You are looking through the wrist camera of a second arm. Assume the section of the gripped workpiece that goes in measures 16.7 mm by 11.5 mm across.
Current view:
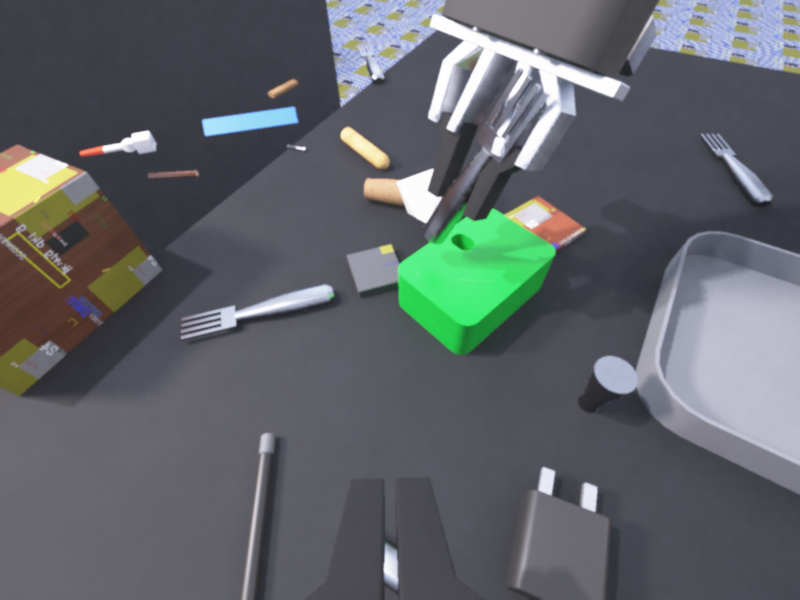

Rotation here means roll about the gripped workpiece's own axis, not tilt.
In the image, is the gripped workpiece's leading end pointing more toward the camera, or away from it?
away
